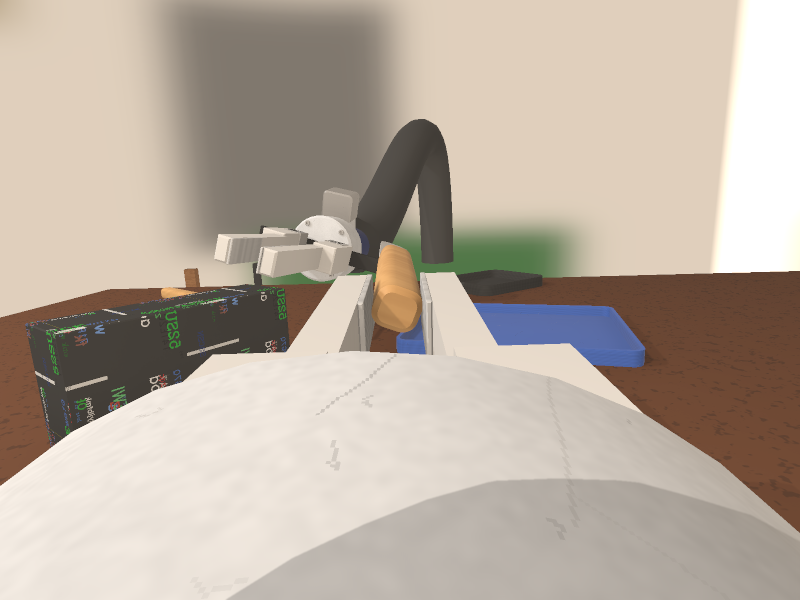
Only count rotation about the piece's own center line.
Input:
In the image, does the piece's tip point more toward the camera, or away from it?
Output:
Away
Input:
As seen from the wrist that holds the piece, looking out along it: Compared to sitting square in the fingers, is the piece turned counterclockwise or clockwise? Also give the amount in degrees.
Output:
Clockwise, 22°
